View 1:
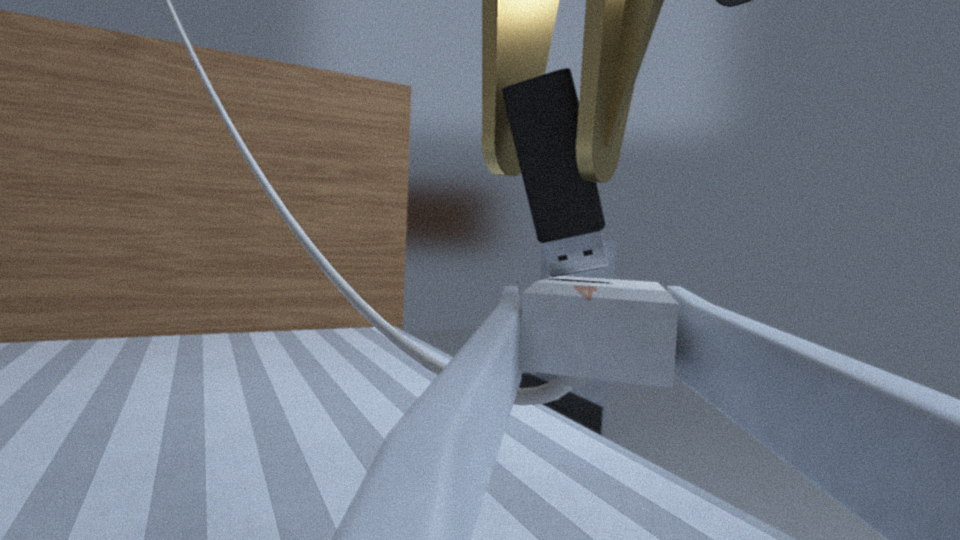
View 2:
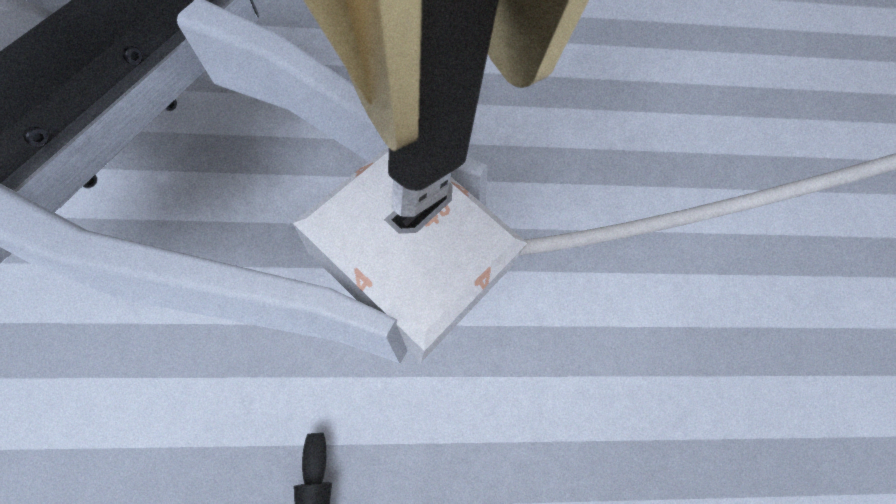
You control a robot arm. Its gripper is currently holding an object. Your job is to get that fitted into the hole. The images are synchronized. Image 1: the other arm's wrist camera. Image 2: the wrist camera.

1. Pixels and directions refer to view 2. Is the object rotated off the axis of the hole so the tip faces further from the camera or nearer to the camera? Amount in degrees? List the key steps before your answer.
If it were straight, the object would be seen about 28° from end-on
It's seen about 46° from end-on
Its back end leans 46 - 28 = 18° further from the camera, so its tip points nearer to the camera
Answer: 18 deg nearer

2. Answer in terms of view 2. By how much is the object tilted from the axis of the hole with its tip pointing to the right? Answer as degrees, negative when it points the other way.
-1

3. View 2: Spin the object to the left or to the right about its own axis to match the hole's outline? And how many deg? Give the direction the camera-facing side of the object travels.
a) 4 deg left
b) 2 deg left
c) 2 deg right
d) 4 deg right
c
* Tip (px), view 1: (580, 270)
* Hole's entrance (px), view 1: (579, 281)
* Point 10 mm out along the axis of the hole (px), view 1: (581, 240)
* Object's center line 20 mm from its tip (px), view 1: (561, 190)
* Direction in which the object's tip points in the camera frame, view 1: [0.25, 0.96, 0.15]
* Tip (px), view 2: (423, 200)
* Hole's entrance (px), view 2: (423, 205)
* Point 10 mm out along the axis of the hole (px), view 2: (425, 182)
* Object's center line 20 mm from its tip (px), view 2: (434, 117)
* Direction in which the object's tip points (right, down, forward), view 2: [-0.13, 0.63, 0.76]
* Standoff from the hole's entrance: 2.6 mm
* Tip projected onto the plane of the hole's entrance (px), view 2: (422, 205)
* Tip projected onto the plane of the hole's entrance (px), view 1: (579, 281)
